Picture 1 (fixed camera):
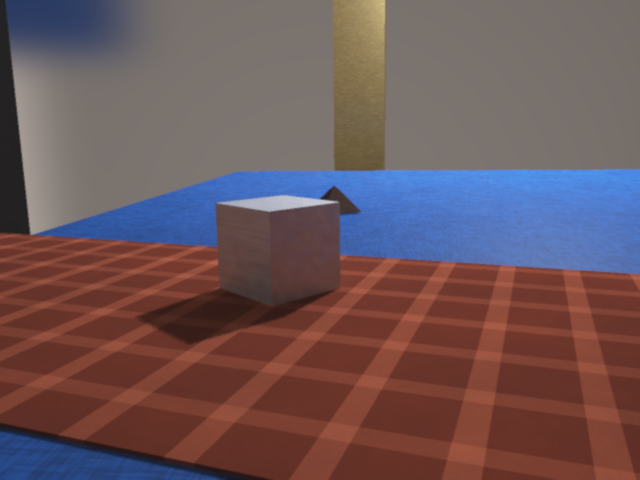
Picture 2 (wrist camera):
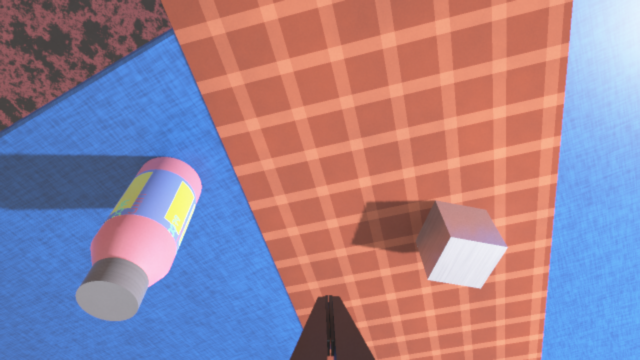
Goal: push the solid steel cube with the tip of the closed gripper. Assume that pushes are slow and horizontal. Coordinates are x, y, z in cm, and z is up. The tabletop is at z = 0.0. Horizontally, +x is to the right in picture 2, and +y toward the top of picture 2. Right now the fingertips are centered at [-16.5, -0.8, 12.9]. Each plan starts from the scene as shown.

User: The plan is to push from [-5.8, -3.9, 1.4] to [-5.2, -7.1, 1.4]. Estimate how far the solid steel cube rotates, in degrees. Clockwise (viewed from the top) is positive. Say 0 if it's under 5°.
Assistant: 27

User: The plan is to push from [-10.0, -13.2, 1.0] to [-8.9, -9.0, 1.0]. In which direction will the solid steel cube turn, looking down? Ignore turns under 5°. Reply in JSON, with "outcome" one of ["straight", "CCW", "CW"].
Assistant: {"outcome": "CW"}

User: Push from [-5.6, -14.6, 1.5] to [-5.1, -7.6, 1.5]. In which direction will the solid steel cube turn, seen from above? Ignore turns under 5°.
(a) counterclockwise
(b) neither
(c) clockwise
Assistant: a

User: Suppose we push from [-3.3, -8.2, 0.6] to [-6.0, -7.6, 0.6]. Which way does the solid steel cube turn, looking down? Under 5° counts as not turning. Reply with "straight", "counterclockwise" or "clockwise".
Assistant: counterclockwise

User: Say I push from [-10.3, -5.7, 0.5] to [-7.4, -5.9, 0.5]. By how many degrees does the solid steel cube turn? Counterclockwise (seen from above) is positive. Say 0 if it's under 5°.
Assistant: -41

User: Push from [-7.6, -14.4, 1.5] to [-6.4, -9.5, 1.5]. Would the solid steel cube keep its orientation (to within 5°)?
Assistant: No.

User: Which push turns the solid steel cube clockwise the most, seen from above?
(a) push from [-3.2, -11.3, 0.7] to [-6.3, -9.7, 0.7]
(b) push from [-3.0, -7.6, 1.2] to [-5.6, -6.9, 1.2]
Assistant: (a)

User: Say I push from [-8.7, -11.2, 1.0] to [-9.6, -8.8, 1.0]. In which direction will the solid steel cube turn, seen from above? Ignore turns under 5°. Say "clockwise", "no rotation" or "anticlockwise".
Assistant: clockwise

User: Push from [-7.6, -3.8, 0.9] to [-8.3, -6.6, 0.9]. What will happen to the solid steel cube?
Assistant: It slides, and turns counterclockwise by about 20° (seen from above).

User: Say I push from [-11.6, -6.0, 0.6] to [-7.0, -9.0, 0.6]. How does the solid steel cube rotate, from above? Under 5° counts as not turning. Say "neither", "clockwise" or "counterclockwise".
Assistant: counterclockwise
